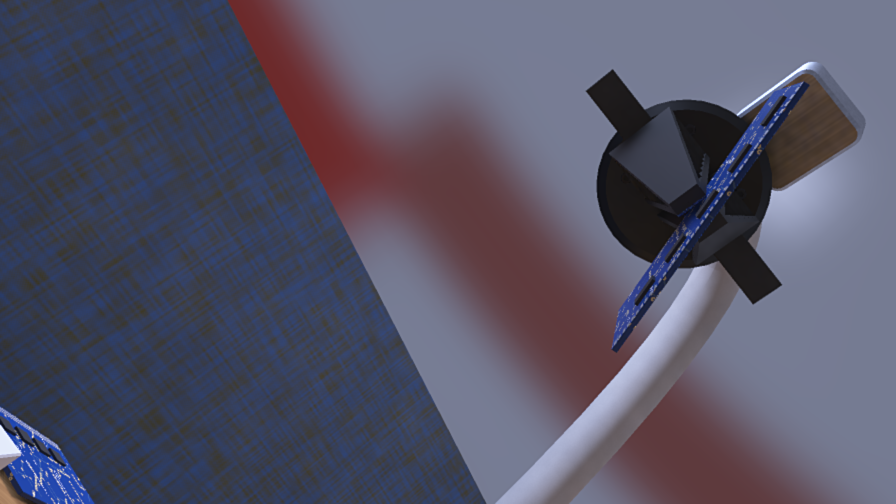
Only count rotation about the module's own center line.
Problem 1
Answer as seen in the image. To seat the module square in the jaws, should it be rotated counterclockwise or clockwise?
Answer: clockwise

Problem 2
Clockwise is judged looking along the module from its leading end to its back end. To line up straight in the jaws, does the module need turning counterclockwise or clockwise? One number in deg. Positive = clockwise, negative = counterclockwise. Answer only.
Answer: 19

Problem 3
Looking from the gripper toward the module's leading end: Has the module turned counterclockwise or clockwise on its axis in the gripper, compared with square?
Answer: clockwise
